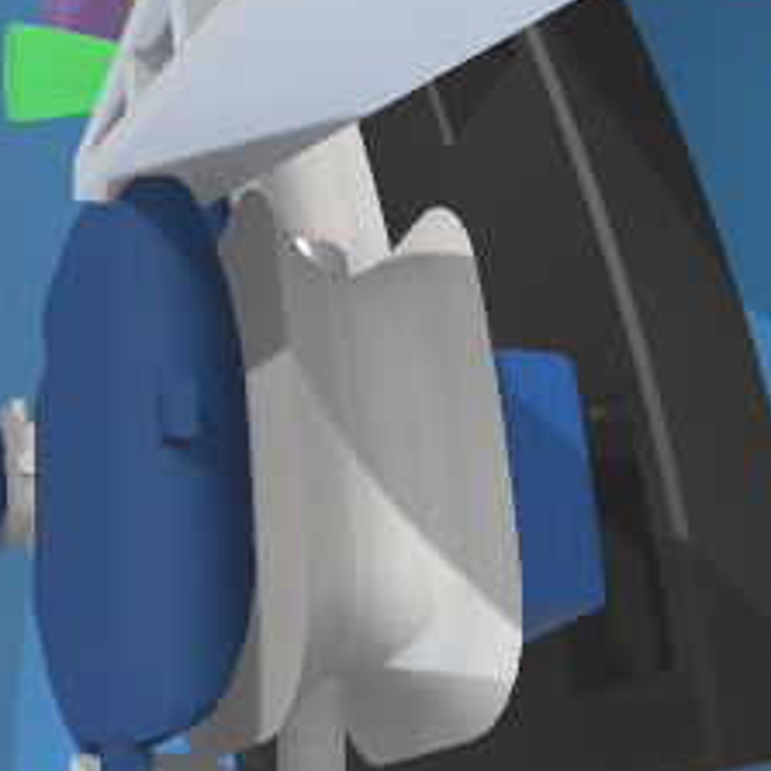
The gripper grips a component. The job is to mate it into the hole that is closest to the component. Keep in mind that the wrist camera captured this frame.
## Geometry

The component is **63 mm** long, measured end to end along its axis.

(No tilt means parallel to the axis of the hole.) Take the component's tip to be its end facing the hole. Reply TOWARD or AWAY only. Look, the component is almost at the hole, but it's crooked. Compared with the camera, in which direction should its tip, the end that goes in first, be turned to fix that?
AWAY
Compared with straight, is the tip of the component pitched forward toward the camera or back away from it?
The tip is pitched forward toward the camera.
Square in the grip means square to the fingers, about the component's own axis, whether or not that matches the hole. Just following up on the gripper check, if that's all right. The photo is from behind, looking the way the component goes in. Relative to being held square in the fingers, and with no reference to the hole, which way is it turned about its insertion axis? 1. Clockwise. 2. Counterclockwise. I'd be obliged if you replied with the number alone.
2
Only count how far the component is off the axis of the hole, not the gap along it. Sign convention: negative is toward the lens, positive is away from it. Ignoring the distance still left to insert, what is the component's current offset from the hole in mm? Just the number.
-4.0
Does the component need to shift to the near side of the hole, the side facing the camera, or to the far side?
far
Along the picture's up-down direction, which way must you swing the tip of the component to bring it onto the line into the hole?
Upward
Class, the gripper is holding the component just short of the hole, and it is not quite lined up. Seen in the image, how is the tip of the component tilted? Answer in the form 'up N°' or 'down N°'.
down 3°
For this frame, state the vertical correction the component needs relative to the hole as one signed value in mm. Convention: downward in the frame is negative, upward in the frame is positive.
-6.1 mm
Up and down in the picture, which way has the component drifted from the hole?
Up
